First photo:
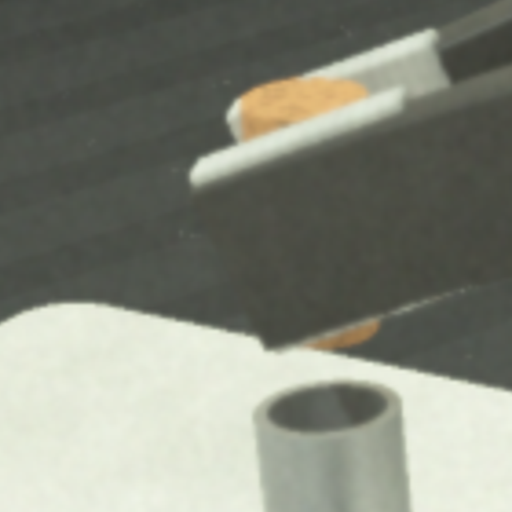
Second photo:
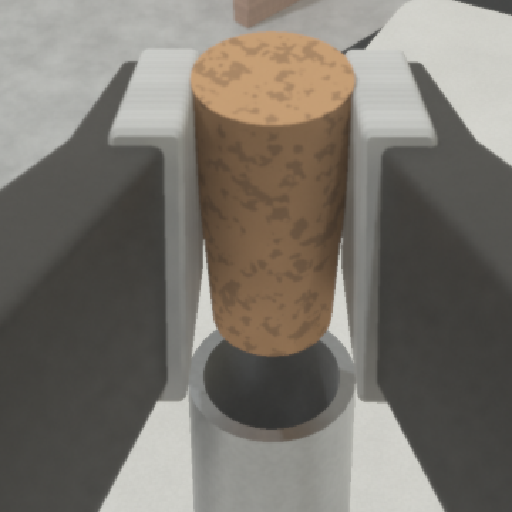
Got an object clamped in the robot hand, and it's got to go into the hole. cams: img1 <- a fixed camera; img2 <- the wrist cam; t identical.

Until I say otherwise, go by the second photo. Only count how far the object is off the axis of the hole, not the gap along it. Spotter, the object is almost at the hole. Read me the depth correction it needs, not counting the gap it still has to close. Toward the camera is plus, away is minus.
-1.0 mm
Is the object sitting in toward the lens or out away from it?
in
